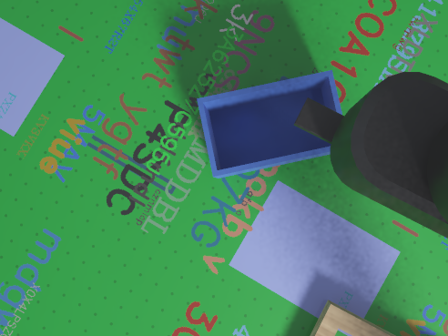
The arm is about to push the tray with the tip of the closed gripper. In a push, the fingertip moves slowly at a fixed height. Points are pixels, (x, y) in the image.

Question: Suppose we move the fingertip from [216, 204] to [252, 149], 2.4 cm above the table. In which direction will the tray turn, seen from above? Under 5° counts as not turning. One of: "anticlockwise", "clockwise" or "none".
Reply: clockwise
